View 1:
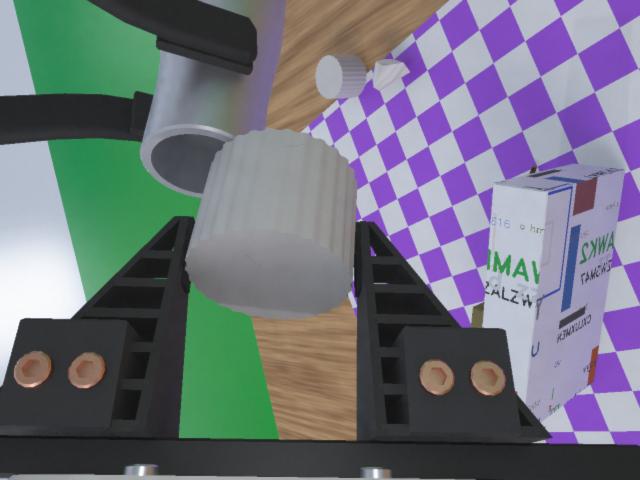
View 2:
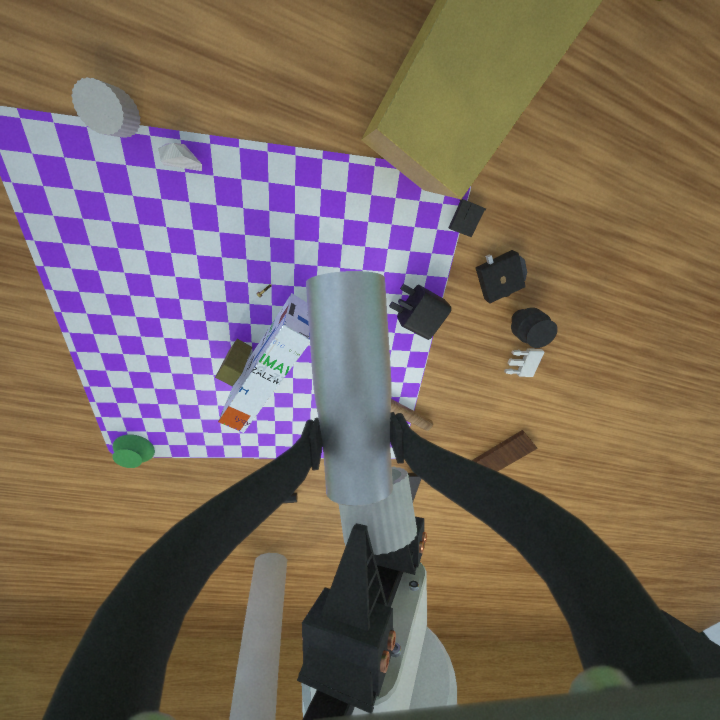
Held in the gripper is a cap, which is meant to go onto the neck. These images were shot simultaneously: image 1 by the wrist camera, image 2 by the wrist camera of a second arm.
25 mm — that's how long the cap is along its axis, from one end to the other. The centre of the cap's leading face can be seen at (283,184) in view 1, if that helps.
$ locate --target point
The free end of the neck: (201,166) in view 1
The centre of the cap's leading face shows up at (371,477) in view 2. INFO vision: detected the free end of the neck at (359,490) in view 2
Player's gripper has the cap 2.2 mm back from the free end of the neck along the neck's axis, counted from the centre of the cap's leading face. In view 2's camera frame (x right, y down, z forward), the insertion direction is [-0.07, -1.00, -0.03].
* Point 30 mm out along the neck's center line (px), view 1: (178,292)
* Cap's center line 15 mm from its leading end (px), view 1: (275,238)
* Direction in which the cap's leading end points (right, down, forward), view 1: [0.08, -0.80, 0.60]
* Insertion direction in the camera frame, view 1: [0.03, -0.87, 0.50]
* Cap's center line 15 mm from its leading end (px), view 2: (376,511)
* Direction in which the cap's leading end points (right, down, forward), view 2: [-0.15, -0.99, 0.07]
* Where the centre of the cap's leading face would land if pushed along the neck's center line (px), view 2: (371,472)
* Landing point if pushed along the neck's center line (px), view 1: (284,176)

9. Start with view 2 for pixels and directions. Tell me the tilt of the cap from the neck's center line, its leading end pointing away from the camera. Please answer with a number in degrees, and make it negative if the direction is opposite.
5

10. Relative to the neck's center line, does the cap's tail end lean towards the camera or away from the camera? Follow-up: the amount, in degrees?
5° towards

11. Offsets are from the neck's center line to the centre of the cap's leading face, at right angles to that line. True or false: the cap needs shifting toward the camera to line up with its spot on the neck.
True

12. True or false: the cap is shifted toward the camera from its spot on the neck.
False

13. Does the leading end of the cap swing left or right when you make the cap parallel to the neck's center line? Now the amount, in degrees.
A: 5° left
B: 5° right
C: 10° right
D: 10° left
B

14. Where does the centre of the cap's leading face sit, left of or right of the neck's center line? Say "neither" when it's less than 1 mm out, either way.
Right

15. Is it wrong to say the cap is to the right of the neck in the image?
No

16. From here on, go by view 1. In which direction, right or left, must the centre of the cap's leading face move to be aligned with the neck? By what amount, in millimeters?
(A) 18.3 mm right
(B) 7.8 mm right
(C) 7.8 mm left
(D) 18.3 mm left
D

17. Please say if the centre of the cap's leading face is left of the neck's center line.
No
